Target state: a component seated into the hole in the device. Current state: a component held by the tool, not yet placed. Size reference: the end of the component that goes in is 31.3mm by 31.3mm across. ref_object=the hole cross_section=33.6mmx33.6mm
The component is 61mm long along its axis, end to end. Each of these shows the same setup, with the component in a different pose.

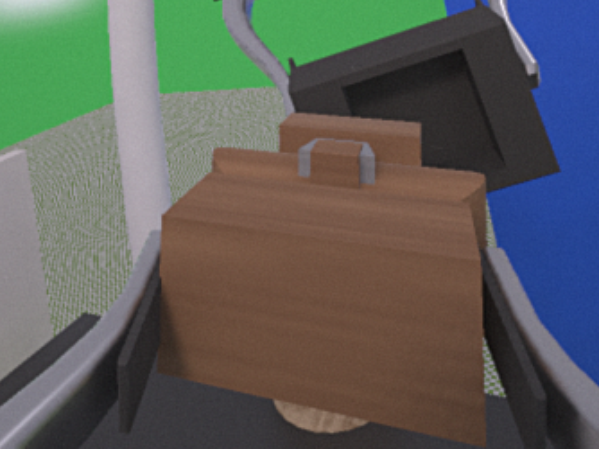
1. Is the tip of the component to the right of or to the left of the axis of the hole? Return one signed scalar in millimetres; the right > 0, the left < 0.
-20.3
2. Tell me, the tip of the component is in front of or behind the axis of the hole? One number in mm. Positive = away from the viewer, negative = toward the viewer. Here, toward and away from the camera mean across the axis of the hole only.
3.0
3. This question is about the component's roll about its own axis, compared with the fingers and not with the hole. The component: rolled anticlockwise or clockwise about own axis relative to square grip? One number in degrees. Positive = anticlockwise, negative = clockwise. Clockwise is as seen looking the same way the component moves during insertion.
-1

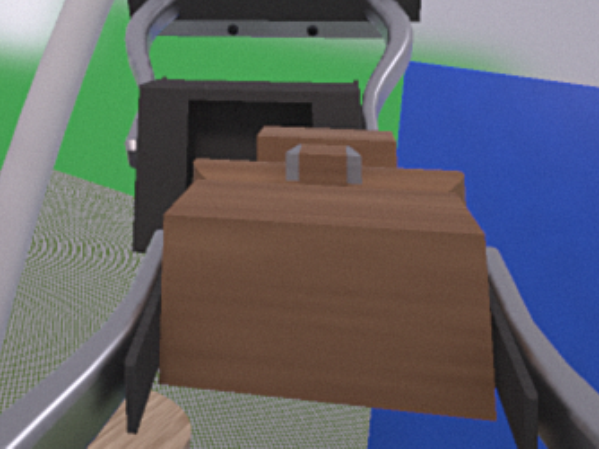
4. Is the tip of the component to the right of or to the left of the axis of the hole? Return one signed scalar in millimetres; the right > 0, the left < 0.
20.4
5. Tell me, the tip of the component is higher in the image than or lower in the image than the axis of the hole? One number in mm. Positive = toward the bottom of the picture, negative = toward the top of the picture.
4.2
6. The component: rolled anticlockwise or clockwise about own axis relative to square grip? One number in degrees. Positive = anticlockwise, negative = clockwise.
0

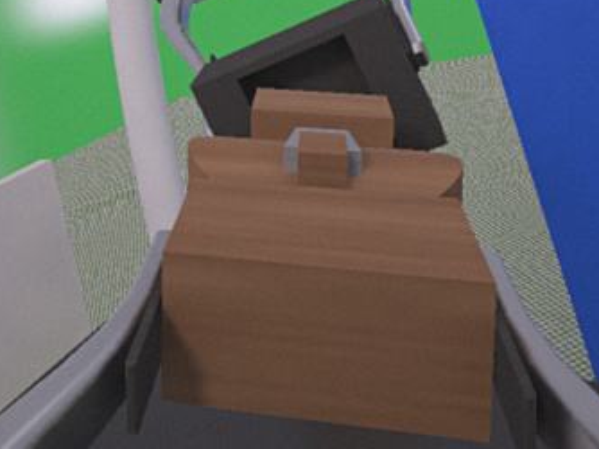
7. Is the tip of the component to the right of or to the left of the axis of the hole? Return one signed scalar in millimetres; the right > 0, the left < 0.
2.3
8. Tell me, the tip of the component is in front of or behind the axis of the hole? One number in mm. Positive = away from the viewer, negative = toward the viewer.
2.1
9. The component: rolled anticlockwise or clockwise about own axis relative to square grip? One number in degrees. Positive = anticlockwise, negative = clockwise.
-2

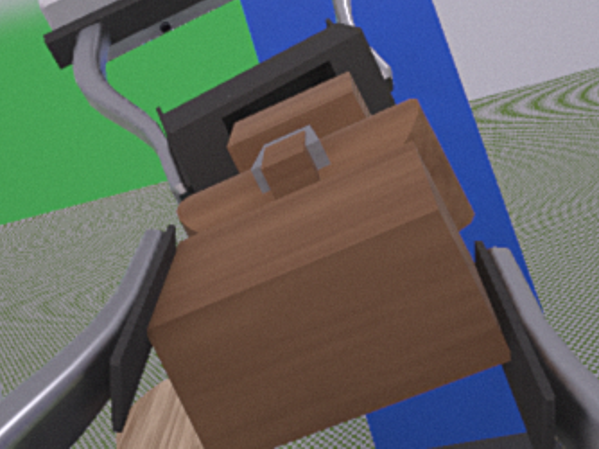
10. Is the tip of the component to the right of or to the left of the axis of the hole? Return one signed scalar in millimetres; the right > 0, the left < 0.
0.1
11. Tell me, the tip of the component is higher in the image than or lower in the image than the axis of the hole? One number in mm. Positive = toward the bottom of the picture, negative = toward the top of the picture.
-2.2
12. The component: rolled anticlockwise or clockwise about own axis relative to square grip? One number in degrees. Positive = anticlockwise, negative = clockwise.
26

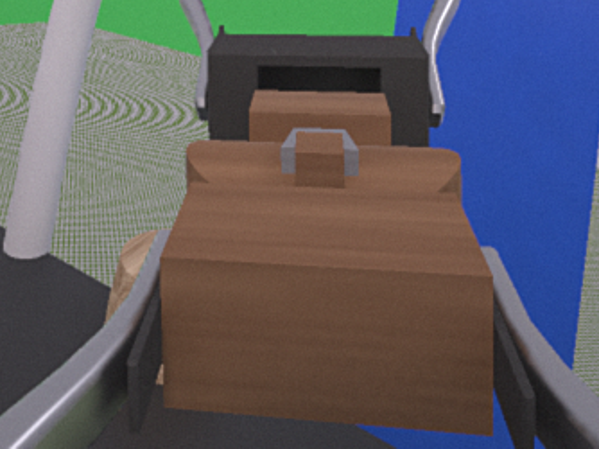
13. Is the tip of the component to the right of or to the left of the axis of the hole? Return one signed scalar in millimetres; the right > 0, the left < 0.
0.0
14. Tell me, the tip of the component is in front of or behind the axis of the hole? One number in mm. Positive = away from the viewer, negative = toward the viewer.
0.0
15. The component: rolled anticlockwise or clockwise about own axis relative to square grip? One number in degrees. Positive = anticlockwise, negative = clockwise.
0

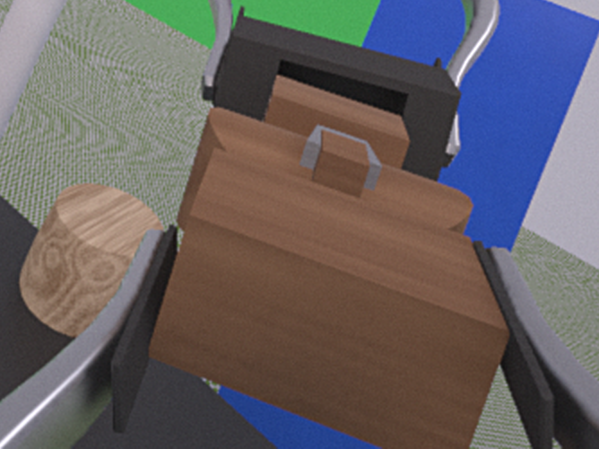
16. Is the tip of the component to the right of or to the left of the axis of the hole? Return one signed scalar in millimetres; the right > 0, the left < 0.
-2.4
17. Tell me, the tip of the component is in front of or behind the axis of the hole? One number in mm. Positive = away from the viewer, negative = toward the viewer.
0.7
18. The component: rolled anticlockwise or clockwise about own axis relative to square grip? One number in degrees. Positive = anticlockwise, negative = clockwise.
-18

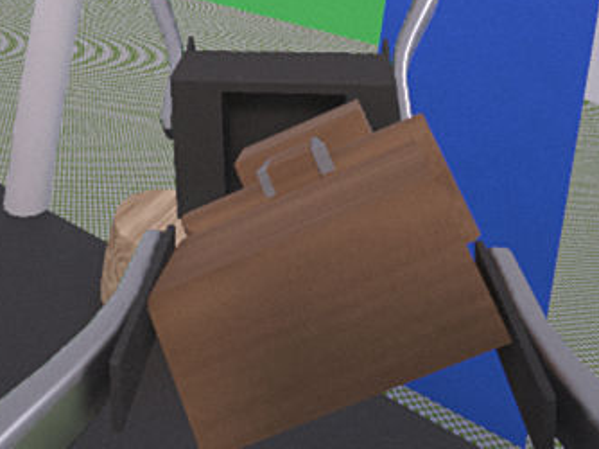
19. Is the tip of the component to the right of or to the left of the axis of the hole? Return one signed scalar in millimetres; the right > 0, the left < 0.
11.1
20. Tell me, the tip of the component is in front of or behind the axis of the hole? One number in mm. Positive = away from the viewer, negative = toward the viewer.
0.3
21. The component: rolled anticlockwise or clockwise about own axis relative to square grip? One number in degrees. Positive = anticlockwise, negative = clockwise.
24

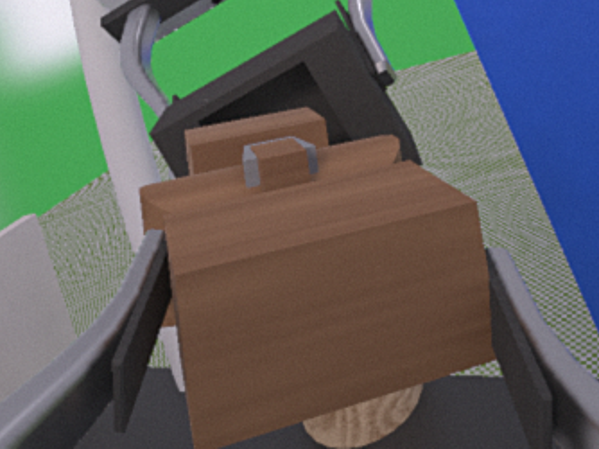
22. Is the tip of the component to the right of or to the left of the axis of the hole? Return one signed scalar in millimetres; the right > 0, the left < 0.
-5.7
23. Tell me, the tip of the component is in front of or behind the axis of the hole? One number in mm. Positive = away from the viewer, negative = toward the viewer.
4.7
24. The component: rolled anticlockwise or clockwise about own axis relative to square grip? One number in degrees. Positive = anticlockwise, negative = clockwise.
8
